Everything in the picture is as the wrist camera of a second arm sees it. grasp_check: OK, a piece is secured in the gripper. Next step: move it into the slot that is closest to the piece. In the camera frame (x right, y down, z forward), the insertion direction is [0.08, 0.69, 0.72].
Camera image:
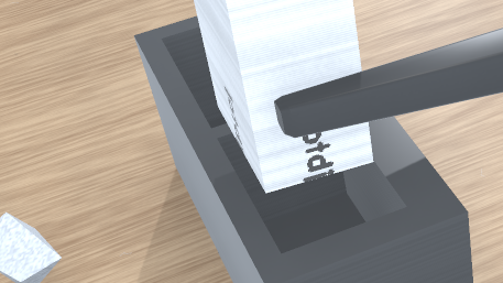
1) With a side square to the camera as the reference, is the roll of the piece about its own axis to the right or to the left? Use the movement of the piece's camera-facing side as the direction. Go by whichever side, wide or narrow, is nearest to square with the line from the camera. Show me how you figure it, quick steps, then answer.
Across its tip, its midline runs from (240, 147) to (342, 119)
Square to the camera, that would run from (238, 141) to (344, 124)
So it's rolled about 12° to the right
Final answer: Right
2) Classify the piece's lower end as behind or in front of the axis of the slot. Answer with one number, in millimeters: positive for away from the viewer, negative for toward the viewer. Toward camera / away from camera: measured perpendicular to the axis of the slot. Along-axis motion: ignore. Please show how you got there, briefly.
Tip at (292, 133), slot at (307, 170)
Gap along the axis ≈ 10.0 mm
Pushed straight in, it lands at (299, 166)
Its miss has a component of 6.3 px away from the viewer
Scale that way ≈ 2.6 px/mm
Offset = 6.3 / 2.6 = 2.4 mm
Final answer: 2.4
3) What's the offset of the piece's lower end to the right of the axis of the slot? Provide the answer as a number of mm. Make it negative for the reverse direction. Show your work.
Tip at (292, 133), slot at (307, 170)
Gap along the axis ≈ 10.0 mm
Pushed straight in, it lands at (299, 166)
Its miss has a component of 7.2 px to the left
Scale that way ≈ 4.18 px/mm
Offset = 7.2 / 4.18 = 1.7 mm
Final answer: -1.7
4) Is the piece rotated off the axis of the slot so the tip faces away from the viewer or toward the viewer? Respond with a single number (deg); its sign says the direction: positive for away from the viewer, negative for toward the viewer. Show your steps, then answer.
If it were straight, the piece would be seen about 54° from end-on
It's seen about 59° from end-on
Its back end leans 59 - 54 = 5° away from the viewer, so its tip points toward the viewer
Final answer: -5
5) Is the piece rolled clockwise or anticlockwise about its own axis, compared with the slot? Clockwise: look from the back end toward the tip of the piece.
Clockwise
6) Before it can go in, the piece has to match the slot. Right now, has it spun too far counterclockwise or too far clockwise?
clockwise
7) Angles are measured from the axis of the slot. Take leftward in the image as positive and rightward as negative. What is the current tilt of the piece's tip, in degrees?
2°
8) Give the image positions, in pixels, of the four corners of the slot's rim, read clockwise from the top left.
(216, 138), (330, 99), (406, 206), (281, 253)
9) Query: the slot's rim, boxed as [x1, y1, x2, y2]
[216, 99, 406, 253]
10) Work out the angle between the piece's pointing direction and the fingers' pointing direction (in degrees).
89°
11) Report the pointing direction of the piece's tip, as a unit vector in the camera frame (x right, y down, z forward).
[0.08, 0.76, 0.64]
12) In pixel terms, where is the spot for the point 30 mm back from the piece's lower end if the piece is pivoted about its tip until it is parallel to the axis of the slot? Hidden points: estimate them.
(267, 21)
